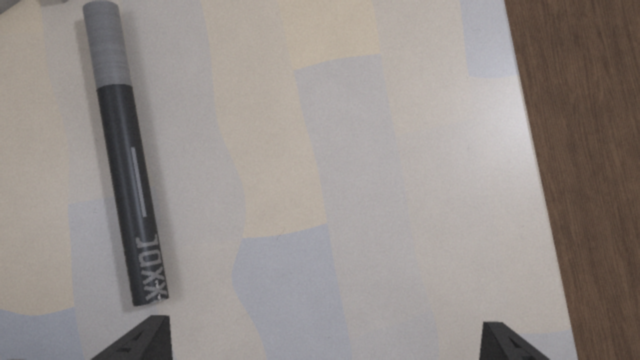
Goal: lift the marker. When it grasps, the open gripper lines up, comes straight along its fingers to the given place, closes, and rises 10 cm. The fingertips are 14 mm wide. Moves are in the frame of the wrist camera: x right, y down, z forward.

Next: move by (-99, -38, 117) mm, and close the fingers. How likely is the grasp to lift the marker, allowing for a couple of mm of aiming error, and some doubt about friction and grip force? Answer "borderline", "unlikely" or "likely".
likely
